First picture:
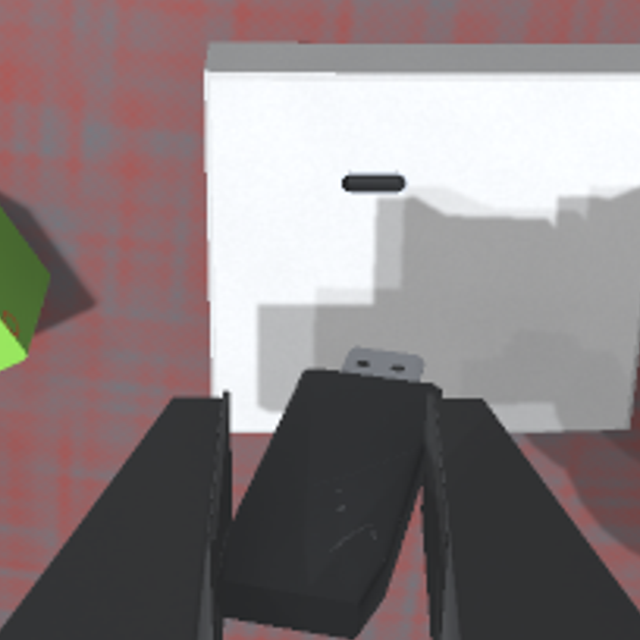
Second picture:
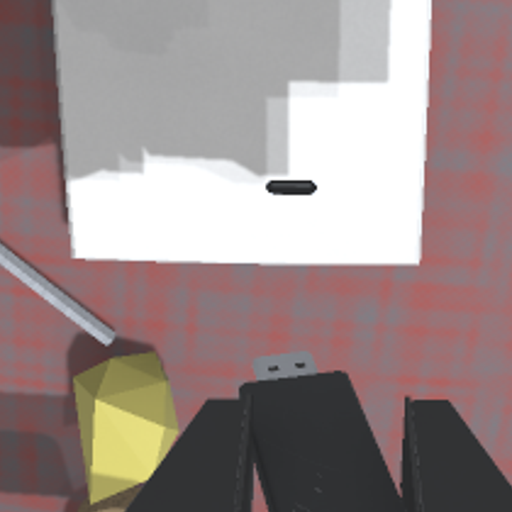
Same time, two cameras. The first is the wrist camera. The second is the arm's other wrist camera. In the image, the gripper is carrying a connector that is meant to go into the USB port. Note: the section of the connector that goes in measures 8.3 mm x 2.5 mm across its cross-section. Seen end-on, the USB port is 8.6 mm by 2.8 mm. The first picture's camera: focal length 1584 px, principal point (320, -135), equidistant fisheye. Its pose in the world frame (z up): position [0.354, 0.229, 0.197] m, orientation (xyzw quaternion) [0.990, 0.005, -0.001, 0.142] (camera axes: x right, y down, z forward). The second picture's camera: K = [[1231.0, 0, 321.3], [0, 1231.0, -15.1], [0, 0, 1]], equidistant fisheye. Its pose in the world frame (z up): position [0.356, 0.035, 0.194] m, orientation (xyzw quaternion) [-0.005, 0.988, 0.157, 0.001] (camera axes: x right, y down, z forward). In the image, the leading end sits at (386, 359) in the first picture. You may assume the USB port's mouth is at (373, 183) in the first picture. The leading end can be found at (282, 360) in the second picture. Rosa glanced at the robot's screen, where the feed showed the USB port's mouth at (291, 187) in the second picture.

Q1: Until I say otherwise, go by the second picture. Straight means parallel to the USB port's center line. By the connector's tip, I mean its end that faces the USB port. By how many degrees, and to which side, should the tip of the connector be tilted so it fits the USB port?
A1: 14° to the right
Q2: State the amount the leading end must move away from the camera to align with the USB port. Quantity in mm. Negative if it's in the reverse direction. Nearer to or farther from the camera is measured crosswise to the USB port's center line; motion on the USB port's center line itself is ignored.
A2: -2.8
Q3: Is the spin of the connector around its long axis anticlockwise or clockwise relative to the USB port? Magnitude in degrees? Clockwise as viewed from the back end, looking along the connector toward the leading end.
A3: 0°
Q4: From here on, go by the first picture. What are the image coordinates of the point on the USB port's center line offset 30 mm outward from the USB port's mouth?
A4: (380, 303)
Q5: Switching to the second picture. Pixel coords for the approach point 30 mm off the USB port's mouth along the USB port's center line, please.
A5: (285, 281)
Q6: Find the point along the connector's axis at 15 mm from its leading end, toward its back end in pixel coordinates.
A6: (306, 428)
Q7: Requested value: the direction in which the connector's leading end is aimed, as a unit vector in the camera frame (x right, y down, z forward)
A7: [-0.23, -0.32, 0.92]
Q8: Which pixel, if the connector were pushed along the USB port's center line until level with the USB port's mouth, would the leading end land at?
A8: (290, 202)
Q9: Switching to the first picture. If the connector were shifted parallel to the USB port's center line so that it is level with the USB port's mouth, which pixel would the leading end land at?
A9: (374, 164)
